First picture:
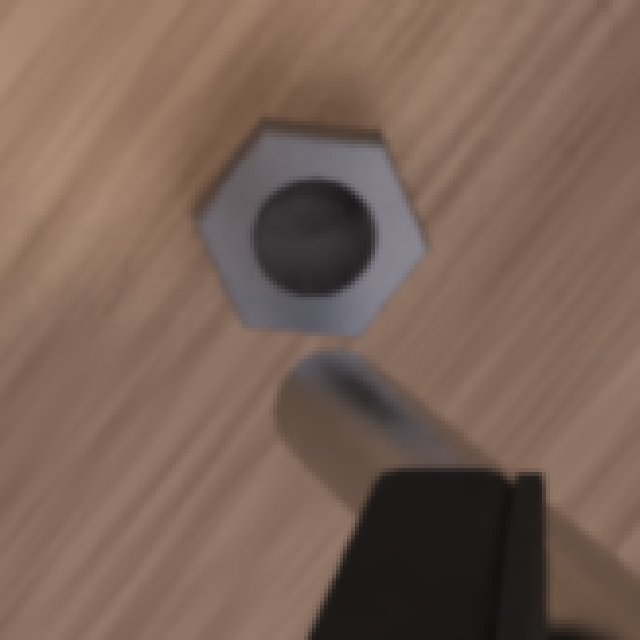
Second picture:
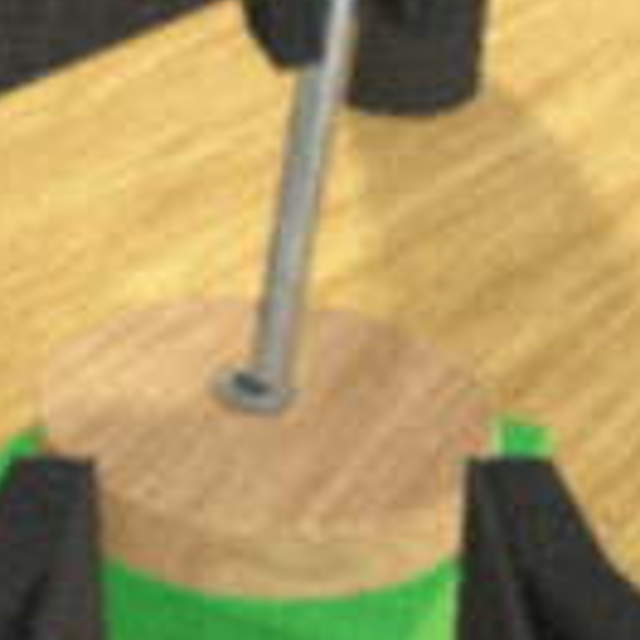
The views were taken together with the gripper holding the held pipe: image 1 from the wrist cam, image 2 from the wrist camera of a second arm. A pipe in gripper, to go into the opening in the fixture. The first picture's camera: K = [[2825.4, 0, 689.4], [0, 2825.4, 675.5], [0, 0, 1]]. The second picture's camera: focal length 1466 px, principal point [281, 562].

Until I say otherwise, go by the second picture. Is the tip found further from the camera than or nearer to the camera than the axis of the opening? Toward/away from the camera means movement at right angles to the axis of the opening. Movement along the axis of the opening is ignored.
Nearer

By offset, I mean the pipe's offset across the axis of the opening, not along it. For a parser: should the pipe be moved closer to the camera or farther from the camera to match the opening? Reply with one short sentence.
It should be moved farther from the camera.

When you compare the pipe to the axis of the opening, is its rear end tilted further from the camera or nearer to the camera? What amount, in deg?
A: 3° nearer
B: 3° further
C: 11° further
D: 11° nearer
C

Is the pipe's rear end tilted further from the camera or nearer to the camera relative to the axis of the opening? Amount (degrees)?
11° further
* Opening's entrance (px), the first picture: [314, 238]
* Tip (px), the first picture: [334, 409]
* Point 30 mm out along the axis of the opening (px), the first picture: [363, 384]
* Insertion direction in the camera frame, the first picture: [-0.22, -0.46, 0.86]
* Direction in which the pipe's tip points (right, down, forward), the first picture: [-0.35, -0.30, 0.89]
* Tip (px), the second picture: [269, 378]
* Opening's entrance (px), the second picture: [254, 383]
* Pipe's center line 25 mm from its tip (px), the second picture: [290, 259]
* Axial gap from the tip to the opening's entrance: 7.2 mm
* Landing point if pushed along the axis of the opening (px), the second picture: [267, 409]
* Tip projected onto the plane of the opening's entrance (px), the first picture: [323, 374]

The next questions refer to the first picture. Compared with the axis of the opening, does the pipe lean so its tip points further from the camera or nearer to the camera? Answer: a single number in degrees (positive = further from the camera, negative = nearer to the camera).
8

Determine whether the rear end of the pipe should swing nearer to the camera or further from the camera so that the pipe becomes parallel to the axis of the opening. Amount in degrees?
8° further

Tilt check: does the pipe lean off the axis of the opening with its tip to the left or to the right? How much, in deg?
9° left

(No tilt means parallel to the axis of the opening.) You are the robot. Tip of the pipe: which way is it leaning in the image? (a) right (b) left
b
